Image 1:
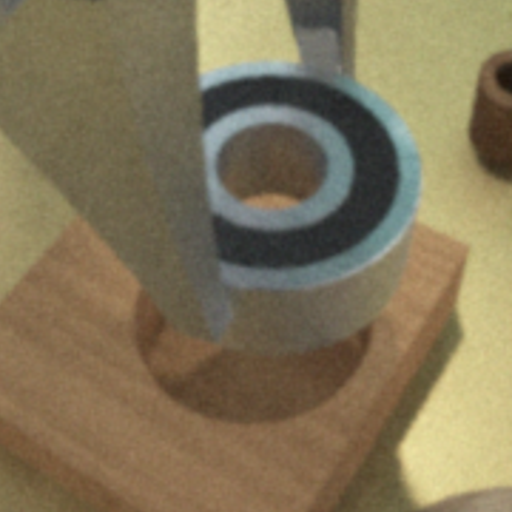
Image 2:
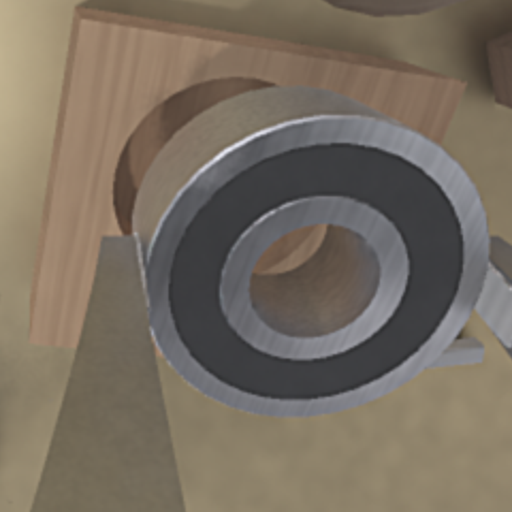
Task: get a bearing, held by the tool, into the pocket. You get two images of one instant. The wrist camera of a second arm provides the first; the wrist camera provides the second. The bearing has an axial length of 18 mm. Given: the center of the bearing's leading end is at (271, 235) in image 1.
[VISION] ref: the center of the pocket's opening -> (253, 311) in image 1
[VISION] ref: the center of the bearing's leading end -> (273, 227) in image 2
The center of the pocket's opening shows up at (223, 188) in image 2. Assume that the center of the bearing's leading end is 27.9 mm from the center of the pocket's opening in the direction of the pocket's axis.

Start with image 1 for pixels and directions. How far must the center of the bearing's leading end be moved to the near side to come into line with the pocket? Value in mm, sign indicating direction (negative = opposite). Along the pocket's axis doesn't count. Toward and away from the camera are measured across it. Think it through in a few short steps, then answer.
Image 1: leading end at (271, 235), pocket at (253, 311)
Image 2: leading end at (273, 227), pocket at (223, 188)
Let g be the gap along the axis, d the offset away from image 1's camera, and s the offset to the right in image 1
s ≈ 4.3 mm
In image 1 it looks 12.2 mm out along the axis: 0.5 g + 0.87 d - 0.02 s = 12.2
In image 2 it looks 2.7 mm across the axis (right is positive): -0.98 d + 0.17 s = 2.7
Solving: g = 28.1 mm, d = -2.0 mm
Answer: -2.0
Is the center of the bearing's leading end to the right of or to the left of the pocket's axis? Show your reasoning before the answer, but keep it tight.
Leading end at (271, 235), pocket at (253, 311)
Gap along the axis ≈ 27.9 mm
Pushed straight in, it lands at (276, 318)
Its miss has a component of 22.8 px right
Scale that way ≈ 5.26 px/mm
Offset = 22.8 / 5.26 = 4.3 mm
Answer: right
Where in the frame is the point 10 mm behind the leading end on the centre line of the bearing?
(271, 197)
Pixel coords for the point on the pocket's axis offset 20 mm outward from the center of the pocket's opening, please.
(247, 254)
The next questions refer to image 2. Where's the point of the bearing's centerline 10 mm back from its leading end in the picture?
(294, 255)
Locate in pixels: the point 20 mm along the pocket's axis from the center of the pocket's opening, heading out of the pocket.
(255, 231)
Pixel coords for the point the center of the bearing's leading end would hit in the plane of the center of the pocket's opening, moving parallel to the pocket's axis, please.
(224, 166)
